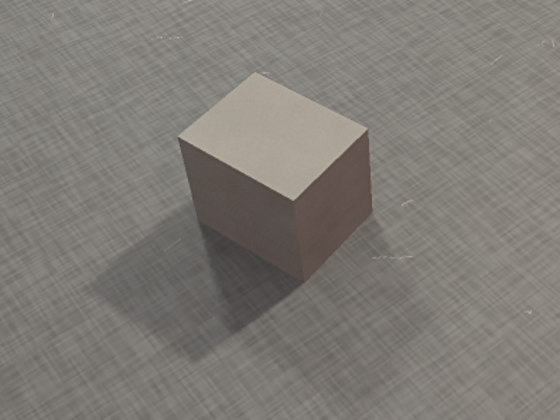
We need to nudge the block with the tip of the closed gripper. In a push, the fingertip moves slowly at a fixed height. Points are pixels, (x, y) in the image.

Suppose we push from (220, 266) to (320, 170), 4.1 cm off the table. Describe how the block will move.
It slides, and turns counterclockwise by about 45° (seen from above).
